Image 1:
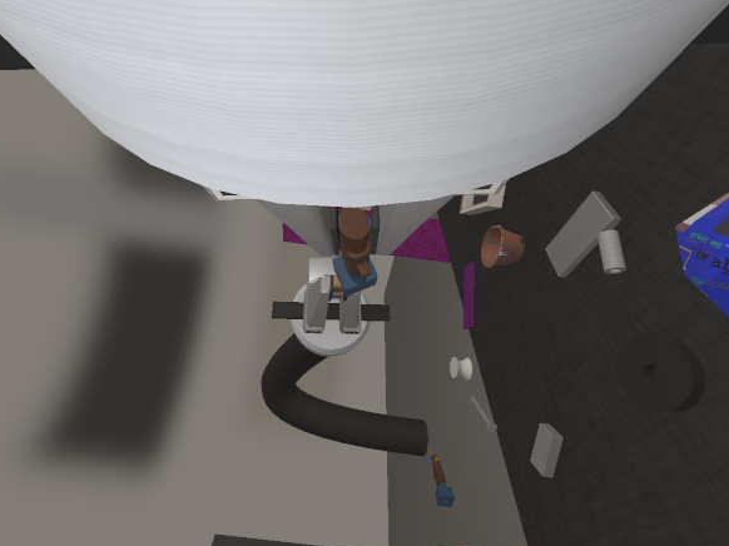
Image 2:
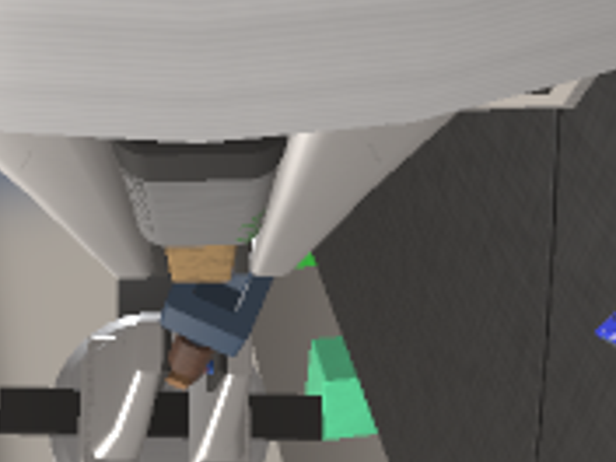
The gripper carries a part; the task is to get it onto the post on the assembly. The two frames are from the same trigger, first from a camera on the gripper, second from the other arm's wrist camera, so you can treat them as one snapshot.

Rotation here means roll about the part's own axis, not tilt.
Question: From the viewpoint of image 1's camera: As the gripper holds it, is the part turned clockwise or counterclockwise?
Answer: Counterclockwise
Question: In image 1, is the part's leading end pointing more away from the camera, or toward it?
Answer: Away
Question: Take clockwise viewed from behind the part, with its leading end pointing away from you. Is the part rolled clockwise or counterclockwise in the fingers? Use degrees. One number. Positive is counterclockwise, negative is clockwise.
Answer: 23
